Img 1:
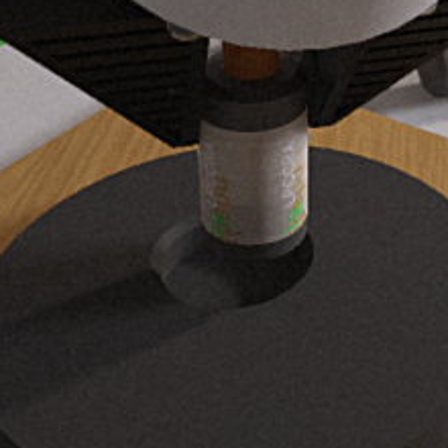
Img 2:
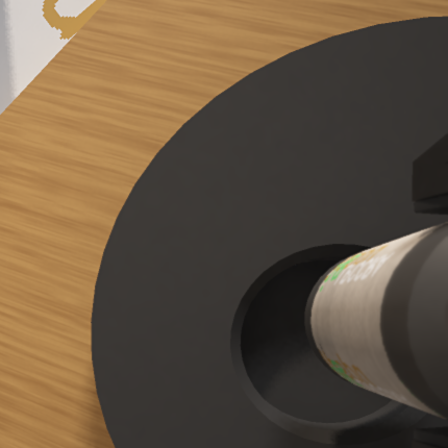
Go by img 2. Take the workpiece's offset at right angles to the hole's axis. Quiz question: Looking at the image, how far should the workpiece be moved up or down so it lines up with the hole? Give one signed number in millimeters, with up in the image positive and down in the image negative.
-4.9 mm
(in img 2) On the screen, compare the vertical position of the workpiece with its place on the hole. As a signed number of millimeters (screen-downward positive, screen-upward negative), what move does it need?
+4.9 mm
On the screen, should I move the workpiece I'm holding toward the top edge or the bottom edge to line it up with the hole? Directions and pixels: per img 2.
bottom
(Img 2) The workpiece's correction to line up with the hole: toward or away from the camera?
Toward
